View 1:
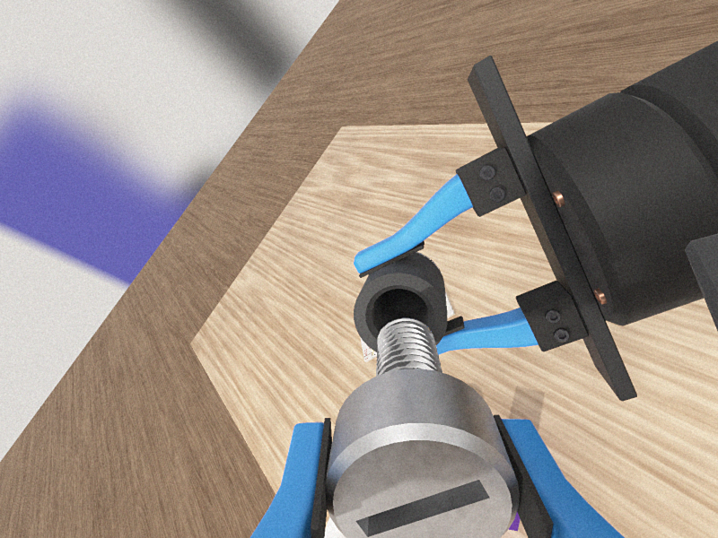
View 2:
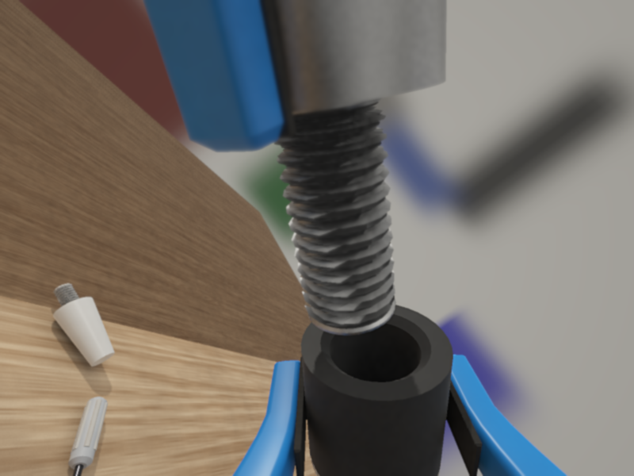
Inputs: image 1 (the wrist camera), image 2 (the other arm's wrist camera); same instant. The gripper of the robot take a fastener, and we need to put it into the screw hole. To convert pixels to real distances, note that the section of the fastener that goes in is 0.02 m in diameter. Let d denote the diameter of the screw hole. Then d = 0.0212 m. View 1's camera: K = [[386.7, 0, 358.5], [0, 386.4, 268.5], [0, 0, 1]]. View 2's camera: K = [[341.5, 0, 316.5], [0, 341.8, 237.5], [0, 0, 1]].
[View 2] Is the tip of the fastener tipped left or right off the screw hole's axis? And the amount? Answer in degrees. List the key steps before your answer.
Tip at (350, 306)
50 mm back along its center line: (318, 51)
If it were straight, that would be at (346, 50)
The difference has a component of 26.4 px left
At about 6.12 px/mm, that's 26.4 / 6.12 = 4.3 mm
Its back end leans asin(4.3 / 50) = 5° that way, so its tip points right
=> right, 5°

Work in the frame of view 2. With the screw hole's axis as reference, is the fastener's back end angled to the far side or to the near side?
near side
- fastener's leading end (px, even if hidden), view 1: (405, 342)
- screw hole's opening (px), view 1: (399, 317)
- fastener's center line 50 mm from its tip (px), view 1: (416, 459)
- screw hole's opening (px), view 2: (374, 341)
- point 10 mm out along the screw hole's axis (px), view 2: (374, 304)
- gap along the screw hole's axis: 10.0 mm
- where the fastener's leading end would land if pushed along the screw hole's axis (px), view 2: (351, 343)
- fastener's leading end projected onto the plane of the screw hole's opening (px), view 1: (407, 329)
